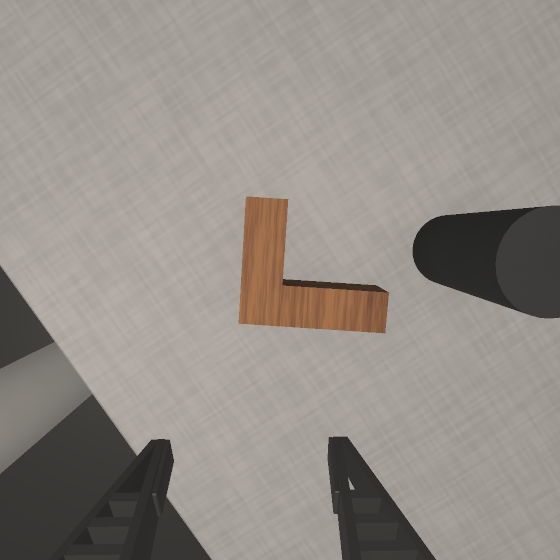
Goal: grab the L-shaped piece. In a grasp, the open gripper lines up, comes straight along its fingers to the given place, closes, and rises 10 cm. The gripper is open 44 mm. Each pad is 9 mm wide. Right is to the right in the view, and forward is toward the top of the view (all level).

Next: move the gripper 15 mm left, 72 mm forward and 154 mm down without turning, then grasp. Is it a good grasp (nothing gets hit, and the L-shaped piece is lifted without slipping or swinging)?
No

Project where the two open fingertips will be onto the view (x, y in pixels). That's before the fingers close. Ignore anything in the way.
[203, 213] and [278, 211]

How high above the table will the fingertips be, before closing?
11 mm

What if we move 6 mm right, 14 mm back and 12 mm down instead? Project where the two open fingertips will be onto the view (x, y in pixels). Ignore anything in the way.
[201, 474] and [343, 472]

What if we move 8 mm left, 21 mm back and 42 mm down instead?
[178, 451] and [295, 449]
